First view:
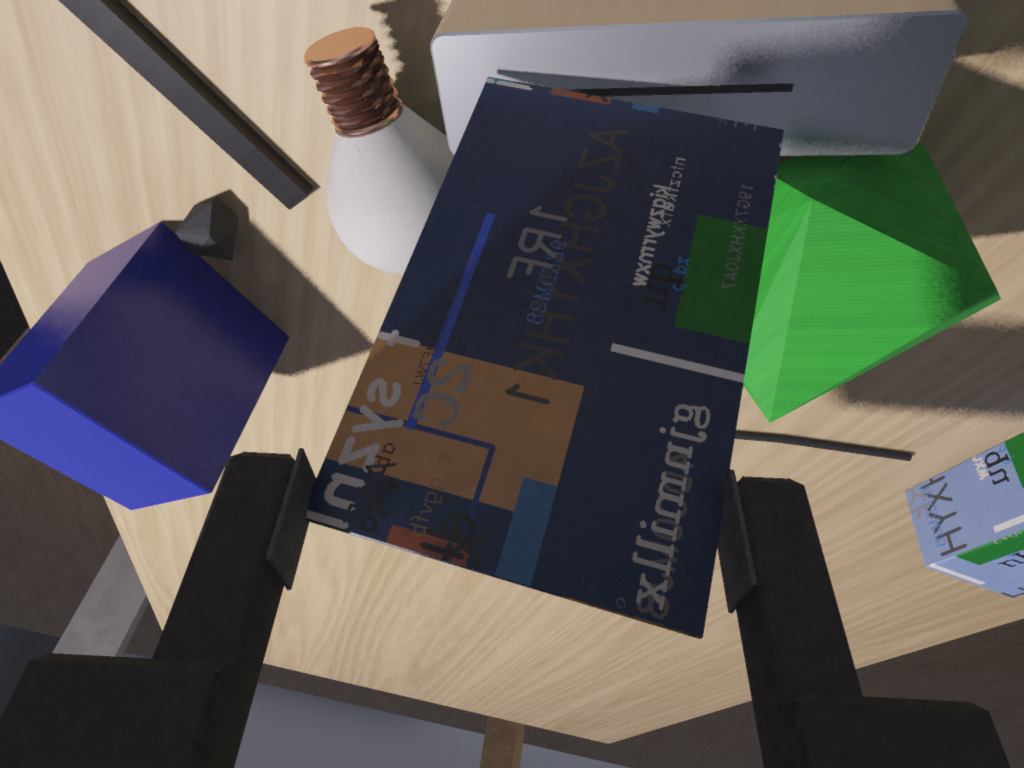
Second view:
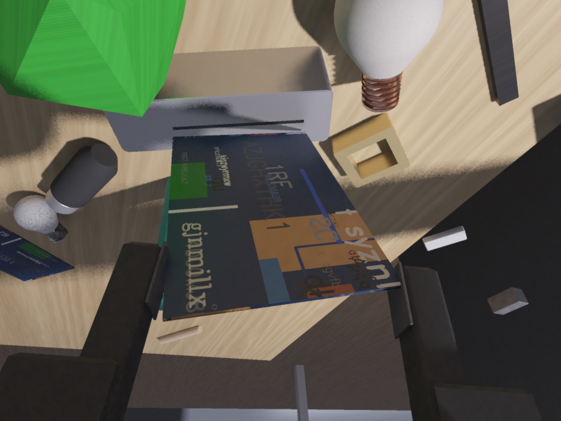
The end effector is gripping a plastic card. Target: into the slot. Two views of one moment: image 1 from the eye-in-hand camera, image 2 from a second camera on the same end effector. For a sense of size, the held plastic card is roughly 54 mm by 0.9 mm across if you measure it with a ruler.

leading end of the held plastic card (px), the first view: [630, 103]
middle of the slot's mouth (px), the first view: [638, 91]
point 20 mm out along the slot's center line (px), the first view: [635, 149]
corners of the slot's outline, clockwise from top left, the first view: [498, 91], [789, 83], [787, 91], [499, 99]
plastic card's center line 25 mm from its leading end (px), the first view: [599, 210]
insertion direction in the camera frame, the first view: [0.15, -0.77, 0.62]
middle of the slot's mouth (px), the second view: [238, 124]
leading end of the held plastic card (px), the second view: [241, 135]
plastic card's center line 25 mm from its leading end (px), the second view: [250, 165]
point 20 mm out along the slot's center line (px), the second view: [237, 157]
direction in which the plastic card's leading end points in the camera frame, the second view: [-0.22, -0.59, 0.78]
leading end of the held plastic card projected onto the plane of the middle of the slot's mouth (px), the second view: [241, 126]
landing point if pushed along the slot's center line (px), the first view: [631, 88]

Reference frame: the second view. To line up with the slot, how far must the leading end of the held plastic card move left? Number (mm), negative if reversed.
+1

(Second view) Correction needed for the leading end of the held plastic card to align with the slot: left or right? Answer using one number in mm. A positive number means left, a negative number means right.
+1

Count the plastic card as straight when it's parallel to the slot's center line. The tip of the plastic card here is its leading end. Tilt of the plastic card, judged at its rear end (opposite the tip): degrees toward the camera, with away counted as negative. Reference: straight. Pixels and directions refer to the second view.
15°

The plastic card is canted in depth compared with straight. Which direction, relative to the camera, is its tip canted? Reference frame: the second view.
Away from the camera

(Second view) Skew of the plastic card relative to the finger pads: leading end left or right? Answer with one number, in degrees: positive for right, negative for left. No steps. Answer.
-14

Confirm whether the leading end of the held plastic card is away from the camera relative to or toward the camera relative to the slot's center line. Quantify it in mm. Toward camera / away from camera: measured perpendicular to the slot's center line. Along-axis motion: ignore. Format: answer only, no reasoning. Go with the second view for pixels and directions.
1 mm away

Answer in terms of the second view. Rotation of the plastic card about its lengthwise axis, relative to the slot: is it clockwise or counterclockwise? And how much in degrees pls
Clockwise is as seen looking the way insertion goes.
7° clockwise

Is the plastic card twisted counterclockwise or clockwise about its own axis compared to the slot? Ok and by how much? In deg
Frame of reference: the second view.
7° clockwise

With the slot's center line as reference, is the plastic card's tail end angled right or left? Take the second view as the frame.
right

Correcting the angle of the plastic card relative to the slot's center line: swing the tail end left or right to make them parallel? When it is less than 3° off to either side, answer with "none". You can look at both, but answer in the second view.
left

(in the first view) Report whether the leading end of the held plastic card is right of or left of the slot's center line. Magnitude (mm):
1 mm left
